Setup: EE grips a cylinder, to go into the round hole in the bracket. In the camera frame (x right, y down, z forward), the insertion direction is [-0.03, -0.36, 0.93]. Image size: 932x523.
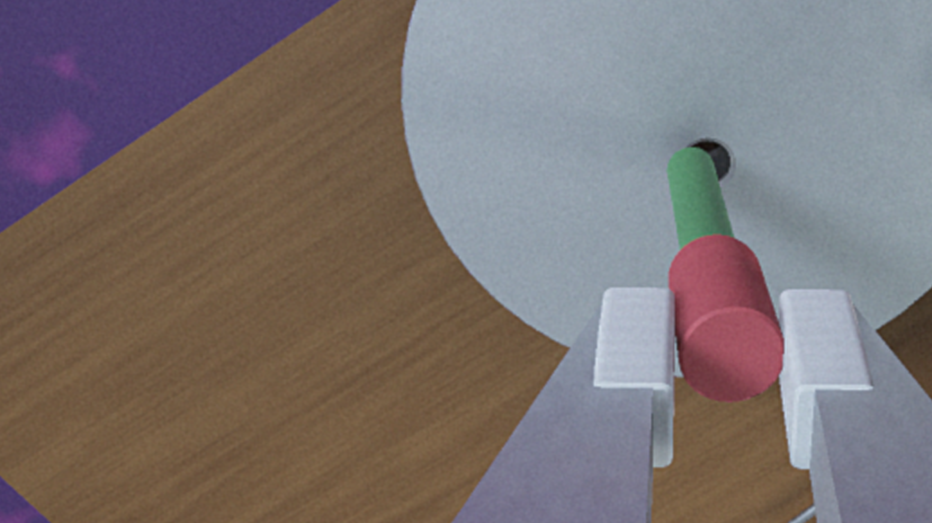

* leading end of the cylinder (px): [690, 169]
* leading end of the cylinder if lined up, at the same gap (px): [709, 177]
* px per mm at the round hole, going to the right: 5.0
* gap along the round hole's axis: 6.4 mm
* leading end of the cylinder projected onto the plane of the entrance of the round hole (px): [689, 157]
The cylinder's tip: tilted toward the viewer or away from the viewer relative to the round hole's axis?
away
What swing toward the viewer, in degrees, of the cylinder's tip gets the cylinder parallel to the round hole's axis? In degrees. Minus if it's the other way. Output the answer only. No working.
2
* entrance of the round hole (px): [707, 164]
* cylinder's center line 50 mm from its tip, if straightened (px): [702, 297]
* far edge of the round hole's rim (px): [709, 186]
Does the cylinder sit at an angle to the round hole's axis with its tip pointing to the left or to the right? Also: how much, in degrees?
left, 3°
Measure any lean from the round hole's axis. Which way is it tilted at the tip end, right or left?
left
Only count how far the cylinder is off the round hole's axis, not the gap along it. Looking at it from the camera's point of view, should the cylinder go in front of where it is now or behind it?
behind
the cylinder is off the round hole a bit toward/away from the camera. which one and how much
toward, 2.0 mm
